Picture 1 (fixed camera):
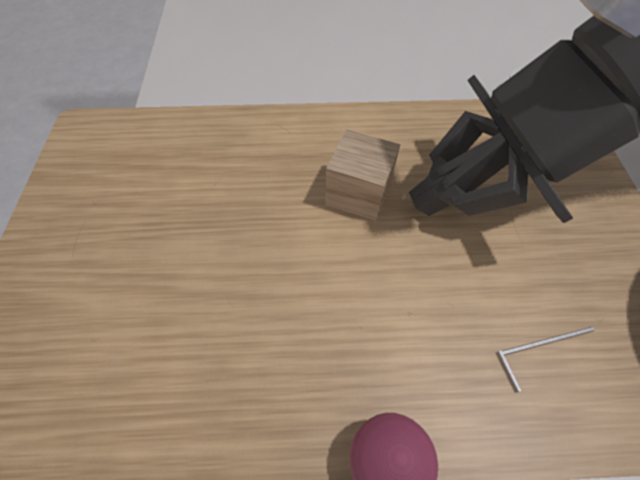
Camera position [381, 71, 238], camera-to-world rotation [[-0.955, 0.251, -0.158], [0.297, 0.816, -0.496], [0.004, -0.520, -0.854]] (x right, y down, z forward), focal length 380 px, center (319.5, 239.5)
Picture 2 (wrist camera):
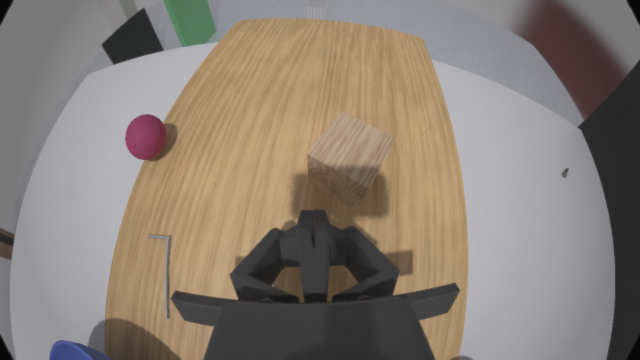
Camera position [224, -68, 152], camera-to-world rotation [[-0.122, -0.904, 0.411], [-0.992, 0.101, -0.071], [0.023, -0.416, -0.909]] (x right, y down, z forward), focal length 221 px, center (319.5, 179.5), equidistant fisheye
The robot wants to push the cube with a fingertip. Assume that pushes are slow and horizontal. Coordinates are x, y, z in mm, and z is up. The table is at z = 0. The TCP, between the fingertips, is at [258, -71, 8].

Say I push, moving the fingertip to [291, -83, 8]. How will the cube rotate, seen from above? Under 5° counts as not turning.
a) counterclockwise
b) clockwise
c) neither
b

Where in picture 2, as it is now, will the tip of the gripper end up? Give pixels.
[325, 177]

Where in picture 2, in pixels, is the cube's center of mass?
[349, 161]

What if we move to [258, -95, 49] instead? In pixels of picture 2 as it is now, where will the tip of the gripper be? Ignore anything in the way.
[361, 198]

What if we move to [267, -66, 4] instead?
[306, 212]
